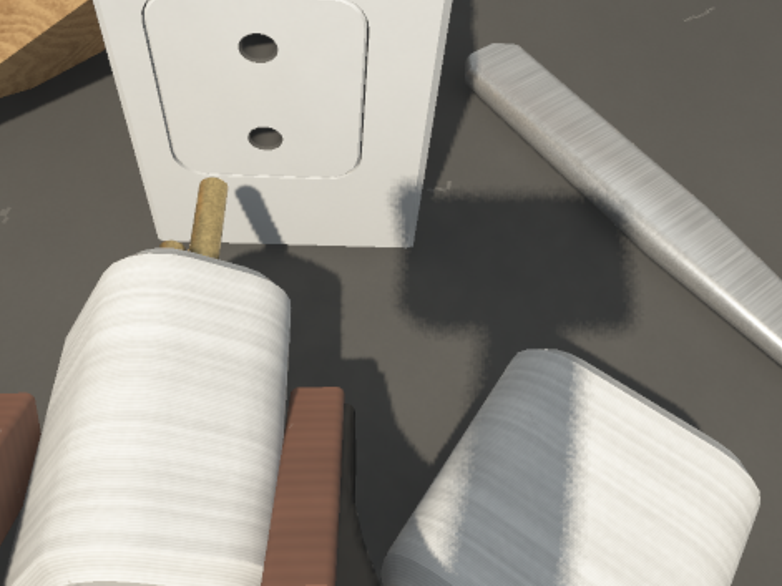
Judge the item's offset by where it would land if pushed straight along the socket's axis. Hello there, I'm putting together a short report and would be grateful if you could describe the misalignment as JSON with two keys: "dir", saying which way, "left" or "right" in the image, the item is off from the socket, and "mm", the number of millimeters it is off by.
{"dir": "left", "mm": 8}

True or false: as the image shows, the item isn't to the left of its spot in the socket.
False

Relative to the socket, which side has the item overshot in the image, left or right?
Left

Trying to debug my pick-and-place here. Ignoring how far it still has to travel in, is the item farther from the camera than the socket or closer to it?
Farther

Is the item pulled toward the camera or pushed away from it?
pushed

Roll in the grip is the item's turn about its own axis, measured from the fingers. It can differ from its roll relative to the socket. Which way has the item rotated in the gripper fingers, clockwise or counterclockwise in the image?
Clockwise

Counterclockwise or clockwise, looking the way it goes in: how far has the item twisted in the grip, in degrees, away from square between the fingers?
clockwise, 30 degrees

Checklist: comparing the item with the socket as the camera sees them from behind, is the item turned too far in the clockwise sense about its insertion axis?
Yes
